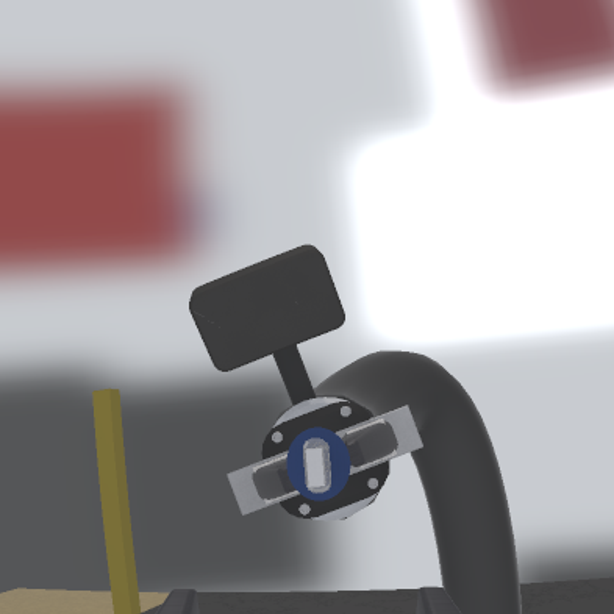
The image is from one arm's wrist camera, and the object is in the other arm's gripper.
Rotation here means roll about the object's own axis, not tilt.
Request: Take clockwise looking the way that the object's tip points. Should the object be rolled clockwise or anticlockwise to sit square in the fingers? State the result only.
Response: clockwise

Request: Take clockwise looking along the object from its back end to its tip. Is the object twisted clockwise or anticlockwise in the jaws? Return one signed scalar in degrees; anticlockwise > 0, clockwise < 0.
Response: 16
